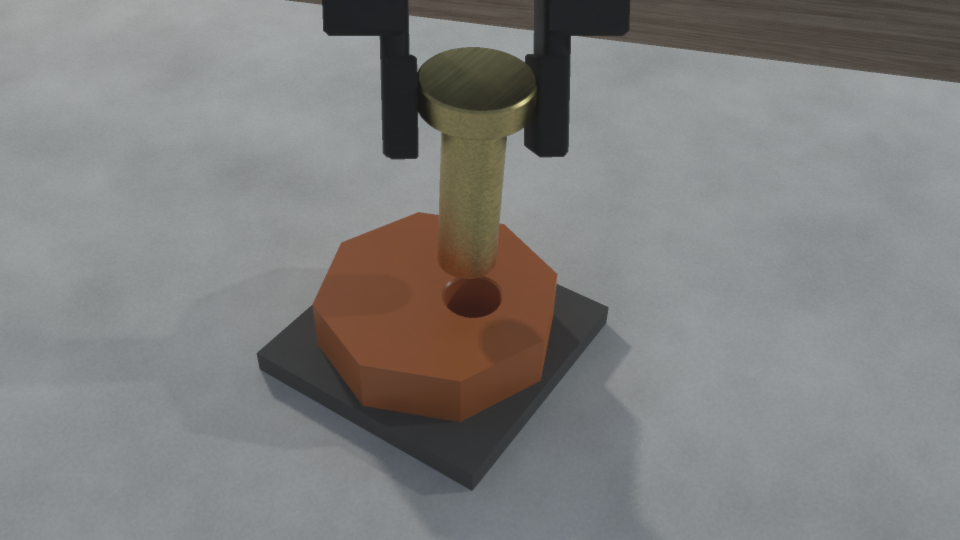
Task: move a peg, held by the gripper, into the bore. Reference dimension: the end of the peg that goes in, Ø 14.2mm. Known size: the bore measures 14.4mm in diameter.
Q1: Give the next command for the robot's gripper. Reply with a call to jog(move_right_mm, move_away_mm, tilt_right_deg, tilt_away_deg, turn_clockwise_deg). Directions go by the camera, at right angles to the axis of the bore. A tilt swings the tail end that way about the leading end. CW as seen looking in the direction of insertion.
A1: jog(1.6, -1.5, -2, 1, 0)
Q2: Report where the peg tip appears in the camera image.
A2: (466, 262)
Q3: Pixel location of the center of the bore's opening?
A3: (472, 295)
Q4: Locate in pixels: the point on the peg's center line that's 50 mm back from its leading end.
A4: (477, 84)
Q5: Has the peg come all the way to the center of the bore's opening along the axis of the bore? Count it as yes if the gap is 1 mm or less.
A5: No
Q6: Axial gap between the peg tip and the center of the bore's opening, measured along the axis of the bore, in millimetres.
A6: 10 mm
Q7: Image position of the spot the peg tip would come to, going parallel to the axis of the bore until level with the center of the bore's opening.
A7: (466, 291)
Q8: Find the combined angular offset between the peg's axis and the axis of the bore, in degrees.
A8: 2 degrees
